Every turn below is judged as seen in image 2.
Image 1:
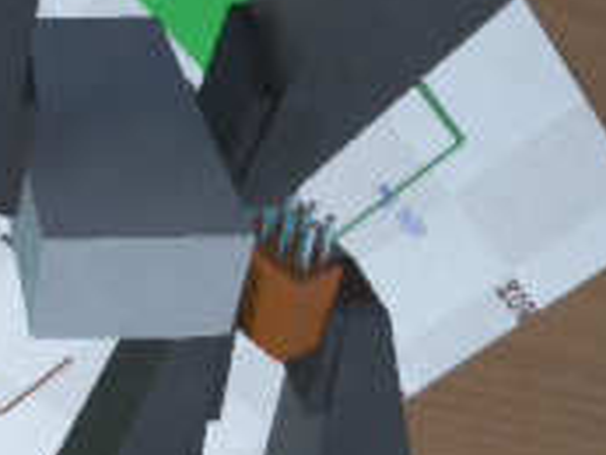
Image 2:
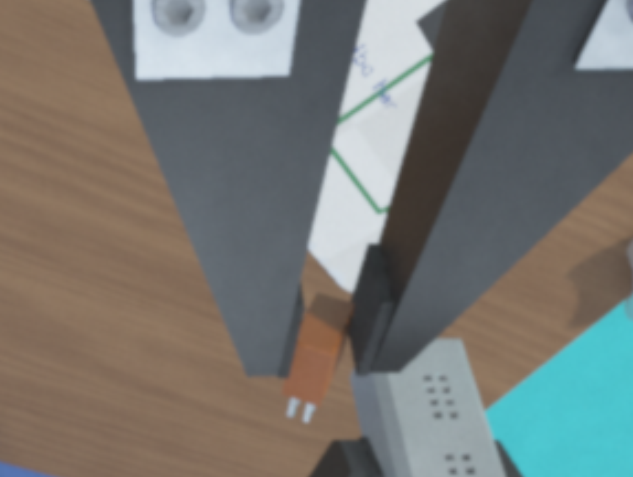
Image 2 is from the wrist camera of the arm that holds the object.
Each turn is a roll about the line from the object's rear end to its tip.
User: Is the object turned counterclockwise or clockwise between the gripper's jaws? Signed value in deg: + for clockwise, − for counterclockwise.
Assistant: 26.4
